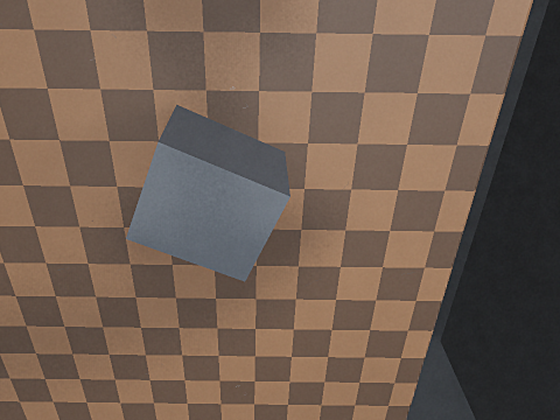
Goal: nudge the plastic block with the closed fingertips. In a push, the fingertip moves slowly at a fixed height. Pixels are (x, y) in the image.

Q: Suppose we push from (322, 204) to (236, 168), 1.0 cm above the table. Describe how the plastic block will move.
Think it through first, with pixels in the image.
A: In the image, it goes mostly left.
The center of mass is at (210, 192). Projected to the push's height, it's at (213, 177).
The push's line passes above the center of mass.
Pushing left, above the center of mass, turns it counterclockwise.
Answer: It slides, and turns counterclockwise by about 20° (seen from above).
